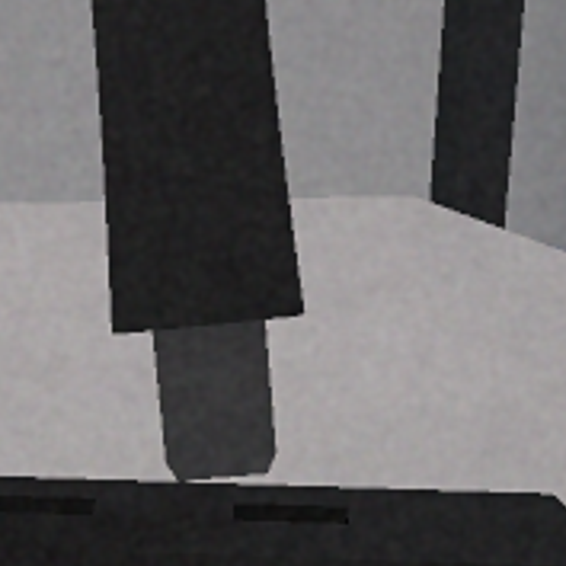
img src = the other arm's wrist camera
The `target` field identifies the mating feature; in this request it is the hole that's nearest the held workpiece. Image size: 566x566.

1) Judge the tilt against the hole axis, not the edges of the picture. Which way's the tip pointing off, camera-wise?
Toward the camera.

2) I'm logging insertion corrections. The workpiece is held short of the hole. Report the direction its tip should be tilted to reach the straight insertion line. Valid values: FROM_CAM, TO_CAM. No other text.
FROM_CAM

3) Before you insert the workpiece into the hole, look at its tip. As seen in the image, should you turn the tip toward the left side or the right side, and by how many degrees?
The left side, 7 degrees

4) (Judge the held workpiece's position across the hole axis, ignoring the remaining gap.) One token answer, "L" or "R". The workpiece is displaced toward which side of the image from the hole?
L
